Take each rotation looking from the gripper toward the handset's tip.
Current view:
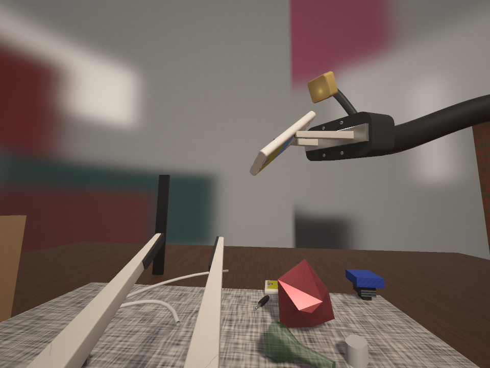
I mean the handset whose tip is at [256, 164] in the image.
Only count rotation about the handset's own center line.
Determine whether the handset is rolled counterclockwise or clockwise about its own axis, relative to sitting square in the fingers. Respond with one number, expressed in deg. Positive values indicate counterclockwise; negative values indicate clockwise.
-27

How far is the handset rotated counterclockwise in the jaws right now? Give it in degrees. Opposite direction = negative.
-27
